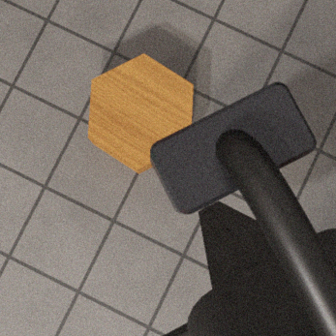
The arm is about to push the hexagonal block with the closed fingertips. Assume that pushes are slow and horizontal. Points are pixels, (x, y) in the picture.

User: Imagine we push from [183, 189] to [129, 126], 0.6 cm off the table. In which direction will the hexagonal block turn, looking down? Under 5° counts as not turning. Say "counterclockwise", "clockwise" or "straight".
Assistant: clockwise
